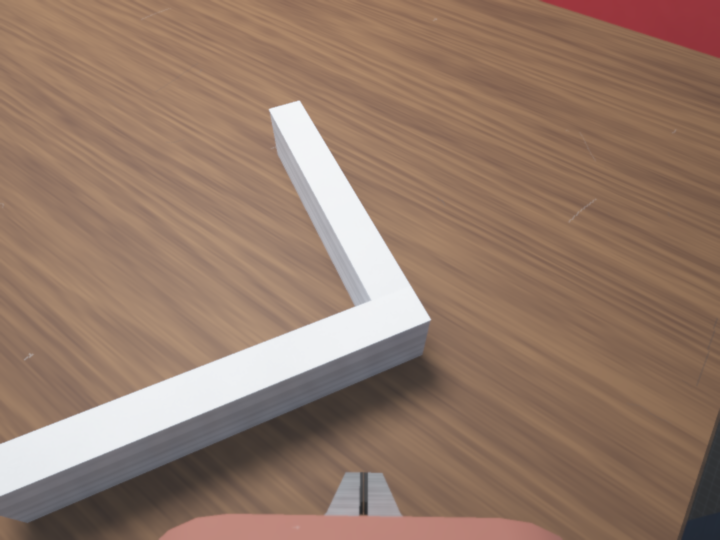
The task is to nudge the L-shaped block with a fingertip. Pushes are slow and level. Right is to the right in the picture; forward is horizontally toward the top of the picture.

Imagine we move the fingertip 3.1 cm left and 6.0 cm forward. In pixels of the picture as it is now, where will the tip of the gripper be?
(286, 321)

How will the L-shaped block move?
It slides along with almost no turn.

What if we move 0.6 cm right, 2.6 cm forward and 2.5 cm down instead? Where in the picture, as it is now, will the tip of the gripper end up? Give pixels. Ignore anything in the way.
(378, 425)

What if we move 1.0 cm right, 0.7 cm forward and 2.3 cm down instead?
(390, 472)

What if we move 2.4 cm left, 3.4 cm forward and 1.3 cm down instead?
(303, 394)

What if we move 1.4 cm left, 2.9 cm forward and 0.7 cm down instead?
(326, 403)

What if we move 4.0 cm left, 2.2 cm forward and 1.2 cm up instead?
(247, 404)

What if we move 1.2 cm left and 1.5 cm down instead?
(330, 487)
